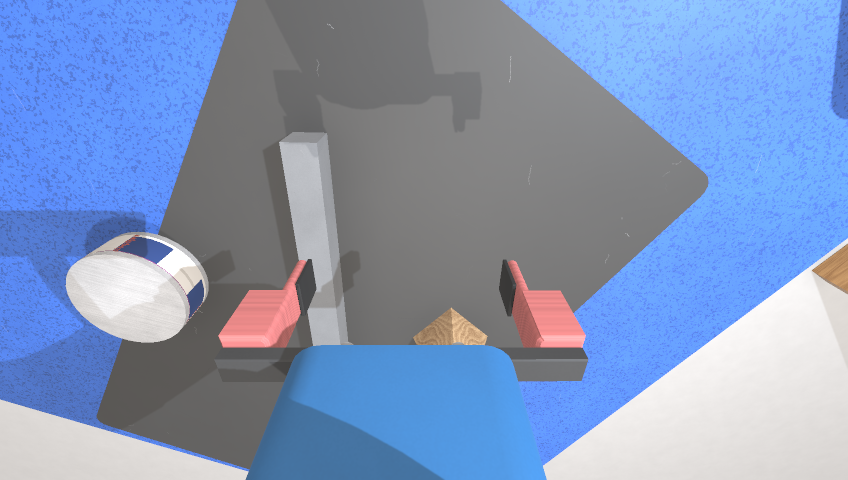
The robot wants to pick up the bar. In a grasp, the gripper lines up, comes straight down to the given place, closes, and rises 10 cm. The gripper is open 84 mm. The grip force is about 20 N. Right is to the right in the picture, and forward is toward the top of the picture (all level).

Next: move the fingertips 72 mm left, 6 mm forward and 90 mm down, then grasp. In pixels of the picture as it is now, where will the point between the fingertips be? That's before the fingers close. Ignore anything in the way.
[302, 190]

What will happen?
The fingers miss it, and close on air.
